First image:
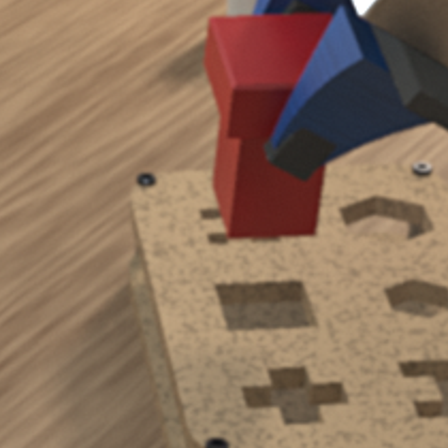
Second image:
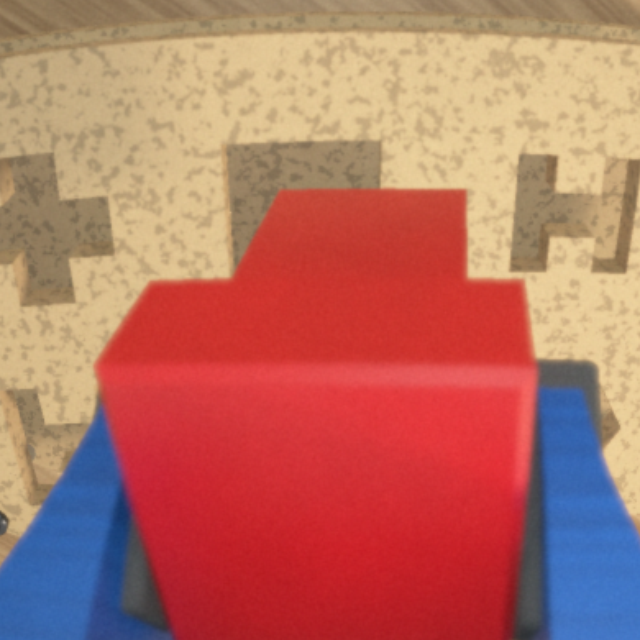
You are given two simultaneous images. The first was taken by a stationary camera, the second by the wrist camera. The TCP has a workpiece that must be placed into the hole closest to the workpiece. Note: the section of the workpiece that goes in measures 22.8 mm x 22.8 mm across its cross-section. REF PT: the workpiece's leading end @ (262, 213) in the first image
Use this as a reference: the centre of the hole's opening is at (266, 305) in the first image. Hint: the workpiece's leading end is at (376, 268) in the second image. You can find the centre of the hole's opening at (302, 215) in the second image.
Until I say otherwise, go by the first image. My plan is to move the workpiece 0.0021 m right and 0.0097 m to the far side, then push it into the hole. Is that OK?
No. That move goes the wrong way. Tilt the workpiece's tail end 3° left and 8° to the far side, pivoting on its tip. Roll it 2° clockwise, as seen from its tail end. Move the workpiece 0.0021 m right and 0.0097 m to the near side. Then guide it straight in.
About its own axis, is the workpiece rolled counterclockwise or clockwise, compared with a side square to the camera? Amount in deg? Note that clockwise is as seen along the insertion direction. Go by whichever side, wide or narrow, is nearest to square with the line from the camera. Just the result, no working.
16° counterclockwise
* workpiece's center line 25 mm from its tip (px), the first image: (273, 134)
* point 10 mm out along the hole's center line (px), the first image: (267, 271)
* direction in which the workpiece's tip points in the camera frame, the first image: [-0.09, 0.80, 0.59]
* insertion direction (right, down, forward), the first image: [-0.04, 0.88, 0.48]
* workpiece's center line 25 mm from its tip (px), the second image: (354, 370)
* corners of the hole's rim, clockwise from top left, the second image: (220, 144), (381, 139), (379, 284), (230, 289)
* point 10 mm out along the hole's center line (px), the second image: (300, 239)
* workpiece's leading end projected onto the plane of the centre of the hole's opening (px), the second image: (368, 213)
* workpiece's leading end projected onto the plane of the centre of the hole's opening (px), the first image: (258, 285)
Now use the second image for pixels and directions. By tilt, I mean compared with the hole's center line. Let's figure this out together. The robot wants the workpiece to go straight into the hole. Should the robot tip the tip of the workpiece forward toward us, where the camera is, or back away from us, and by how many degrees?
Back away from us, 2 degrees.
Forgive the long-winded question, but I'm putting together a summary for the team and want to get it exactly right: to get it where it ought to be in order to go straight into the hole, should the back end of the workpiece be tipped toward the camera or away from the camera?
Toward
